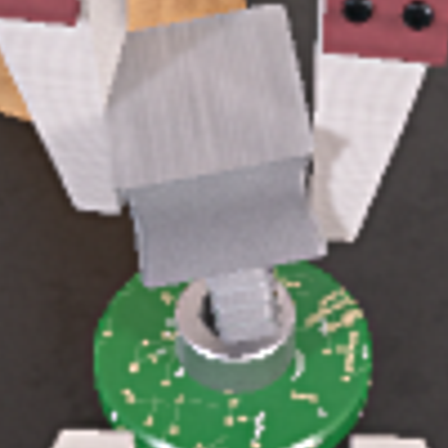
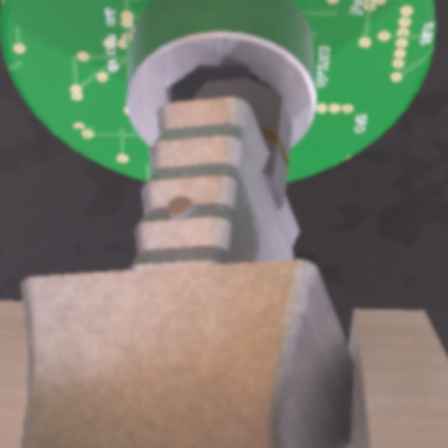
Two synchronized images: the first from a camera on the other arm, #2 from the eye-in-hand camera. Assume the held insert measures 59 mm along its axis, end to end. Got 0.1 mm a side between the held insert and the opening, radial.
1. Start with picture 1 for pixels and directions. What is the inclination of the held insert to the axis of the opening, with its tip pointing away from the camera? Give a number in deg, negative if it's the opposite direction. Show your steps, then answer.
If it were straight, the held insert would be seen about 39° from end-on
It's seen about 35° from end-on
Its back end leans 39 - 35 = 4° nearer to the camera, so its tip points further from the camera
Final answer: +4
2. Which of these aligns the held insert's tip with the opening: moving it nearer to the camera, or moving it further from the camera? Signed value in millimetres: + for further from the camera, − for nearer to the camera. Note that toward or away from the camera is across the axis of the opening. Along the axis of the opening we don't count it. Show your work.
Picture 1: tip at [246, 308], opening at [235, 311]
Picture 2: tip at [239, 112], opening at [221, 106]
Let g be the gap along the axis, d the offset away from picture 1's camera, and s the offset to the right in picture 1
s ≈ 2.2 mm
In picture 1 it looks 0.5 mm out along the axis: 0.63 g + 0.77 d = 0.5
In picture 2 it looks 0.6 mm out along the axis: 0.69 g - 0.72 d - 0.11 s = 0.6
Solving: g = 1.0 mm, d = -0.2 mm
Final answer: +0.2
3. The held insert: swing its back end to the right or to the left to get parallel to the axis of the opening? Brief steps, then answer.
Tip at [246, 308]
50 mm back along its center line: [209, 131]
If it were straight, that would be at [246, 109]
The difference has a component of 37.7 px to the left
At about 6.3 px/mm, that's 37.7 / 6.3 = 6.0 mm
Its back end leans asin(6.0 / 50) = 7° that way, so its tip points to the right
Final answer: right
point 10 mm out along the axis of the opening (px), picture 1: [234, 276]
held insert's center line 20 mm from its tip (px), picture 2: [220, 249]
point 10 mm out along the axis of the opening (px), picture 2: [220, 167]
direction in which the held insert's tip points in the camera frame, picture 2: [0.12, -0.81, 0.58]
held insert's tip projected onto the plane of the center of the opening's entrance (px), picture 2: [239, 106]
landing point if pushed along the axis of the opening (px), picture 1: [246, 312]
